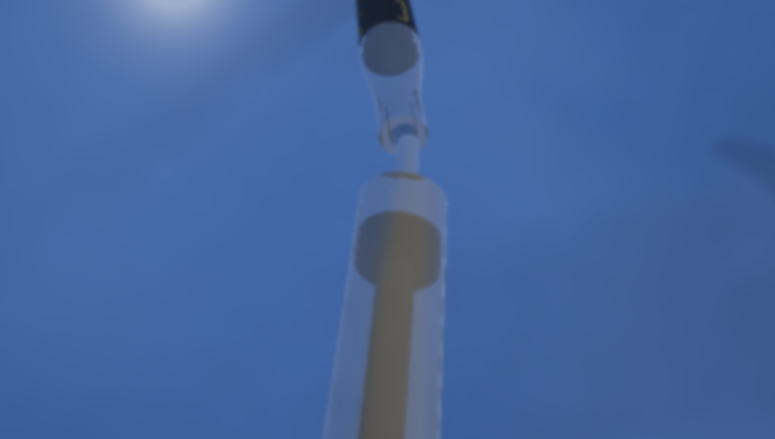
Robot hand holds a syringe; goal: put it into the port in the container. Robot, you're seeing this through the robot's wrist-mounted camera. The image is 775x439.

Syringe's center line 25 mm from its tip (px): [398, 253]
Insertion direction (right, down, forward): [0.03, -0.47, 0.88]
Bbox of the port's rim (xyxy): [389, 124, 417, 147]
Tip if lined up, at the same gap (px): [408, 168]
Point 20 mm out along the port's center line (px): [413, 198]
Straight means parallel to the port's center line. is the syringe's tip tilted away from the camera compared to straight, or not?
no
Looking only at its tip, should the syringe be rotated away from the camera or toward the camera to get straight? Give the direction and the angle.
Away from the camera, 10.9°
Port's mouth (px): [403, 136]
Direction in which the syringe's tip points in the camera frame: [0.17, -0.65, 0.74]
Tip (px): [408, 140]
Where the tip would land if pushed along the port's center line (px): [403, 109]
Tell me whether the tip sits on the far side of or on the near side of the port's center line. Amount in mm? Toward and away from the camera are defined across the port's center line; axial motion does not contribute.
6 mm to the near side
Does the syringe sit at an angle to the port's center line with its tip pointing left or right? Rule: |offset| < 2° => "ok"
Right
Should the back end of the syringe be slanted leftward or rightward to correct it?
It should be slanted rightward.
